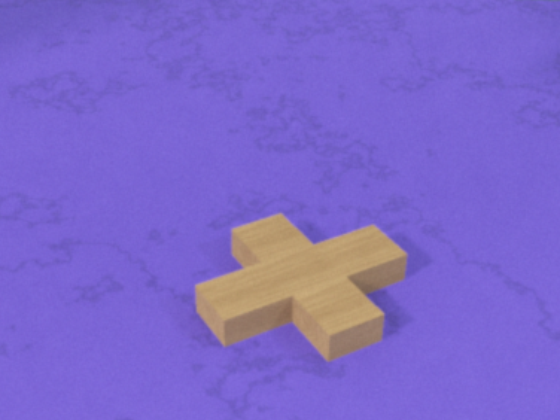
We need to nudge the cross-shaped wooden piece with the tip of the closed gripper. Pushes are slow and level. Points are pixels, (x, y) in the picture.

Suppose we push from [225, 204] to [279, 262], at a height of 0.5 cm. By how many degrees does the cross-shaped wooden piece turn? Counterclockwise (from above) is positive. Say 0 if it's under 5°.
0
